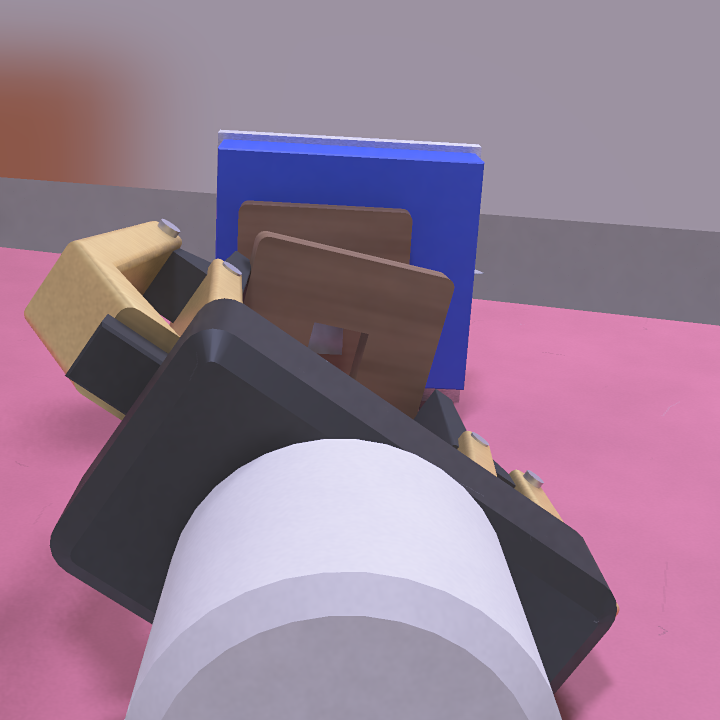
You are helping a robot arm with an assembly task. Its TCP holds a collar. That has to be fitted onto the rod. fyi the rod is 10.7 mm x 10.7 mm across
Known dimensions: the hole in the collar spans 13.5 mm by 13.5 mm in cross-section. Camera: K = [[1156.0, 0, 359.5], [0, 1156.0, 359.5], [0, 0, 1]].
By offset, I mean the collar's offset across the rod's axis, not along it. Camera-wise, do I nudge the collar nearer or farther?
nearer
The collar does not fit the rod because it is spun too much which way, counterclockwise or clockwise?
clockwise
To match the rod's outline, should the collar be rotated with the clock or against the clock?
against
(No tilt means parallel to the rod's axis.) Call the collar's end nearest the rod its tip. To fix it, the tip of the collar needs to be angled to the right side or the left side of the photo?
It needs to be angled to the right side.
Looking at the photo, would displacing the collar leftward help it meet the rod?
Yes
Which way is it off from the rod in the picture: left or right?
Right
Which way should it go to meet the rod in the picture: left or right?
Left
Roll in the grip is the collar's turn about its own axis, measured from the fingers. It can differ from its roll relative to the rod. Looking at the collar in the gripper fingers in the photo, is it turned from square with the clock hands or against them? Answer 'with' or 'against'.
against
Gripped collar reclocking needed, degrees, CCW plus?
-21°
